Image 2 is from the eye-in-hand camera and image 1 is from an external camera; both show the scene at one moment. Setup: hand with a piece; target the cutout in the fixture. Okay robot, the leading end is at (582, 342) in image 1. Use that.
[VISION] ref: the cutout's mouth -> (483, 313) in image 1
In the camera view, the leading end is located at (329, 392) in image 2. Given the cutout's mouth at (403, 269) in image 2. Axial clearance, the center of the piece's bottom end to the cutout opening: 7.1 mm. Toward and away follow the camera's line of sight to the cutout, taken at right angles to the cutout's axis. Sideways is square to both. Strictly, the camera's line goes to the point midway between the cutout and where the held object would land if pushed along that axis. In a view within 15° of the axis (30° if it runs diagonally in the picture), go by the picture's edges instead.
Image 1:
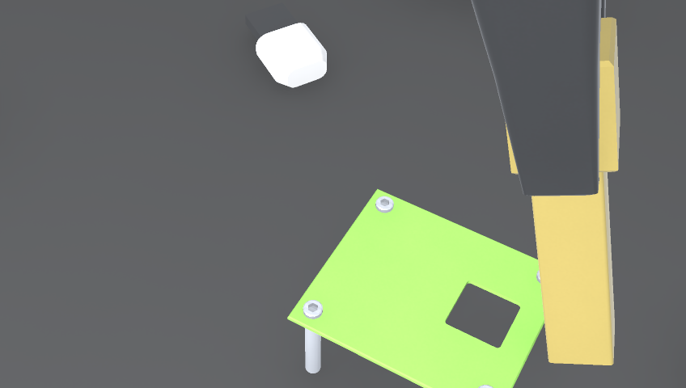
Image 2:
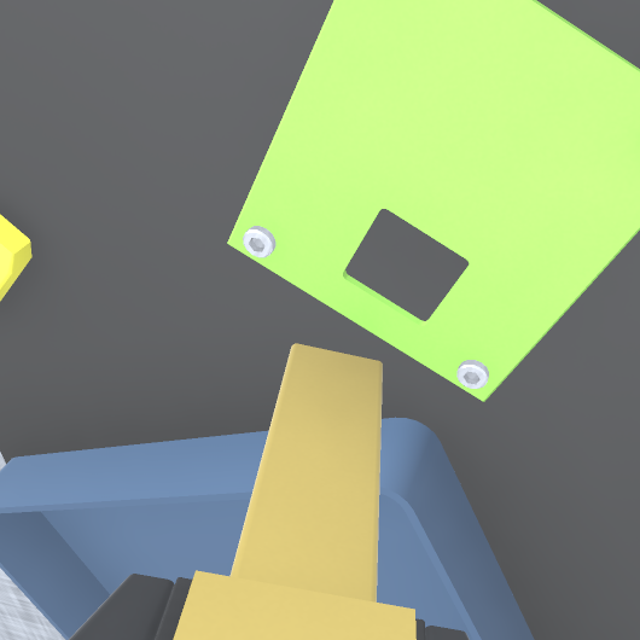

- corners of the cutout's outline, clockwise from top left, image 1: (468, 279), (522, 304), (499, 349), (443, 322)
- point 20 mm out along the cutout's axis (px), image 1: (493, 275)
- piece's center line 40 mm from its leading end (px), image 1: (573, 229)
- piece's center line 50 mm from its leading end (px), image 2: (301, 573)
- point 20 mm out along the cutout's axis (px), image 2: (366, 337)
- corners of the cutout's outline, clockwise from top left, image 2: (382, 206), (471, 262), (423, 327), (340, 276)
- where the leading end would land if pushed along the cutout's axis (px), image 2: (342, 369)
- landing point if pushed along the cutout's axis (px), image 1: (576, 354)
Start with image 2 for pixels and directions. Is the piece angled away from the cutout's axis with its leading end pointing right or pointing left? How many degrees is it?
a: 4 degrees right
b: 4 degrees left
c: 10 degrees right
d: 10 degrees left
d
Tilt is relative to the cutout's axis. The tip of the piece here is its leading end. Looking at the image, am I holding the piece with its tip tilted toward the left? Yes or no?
Yes
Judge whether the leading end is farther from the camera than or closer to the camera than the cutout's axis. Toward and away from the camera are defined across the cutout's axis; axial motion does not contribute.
farther
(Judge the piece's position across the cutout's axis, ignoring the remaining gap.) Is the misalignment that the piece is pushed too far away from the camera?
Yes
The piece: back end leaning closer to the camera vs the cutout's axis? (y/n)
yes
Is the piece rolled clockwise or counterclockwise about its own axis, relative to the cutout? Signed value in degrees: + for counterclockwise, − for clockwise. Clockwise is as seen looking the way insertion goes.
16
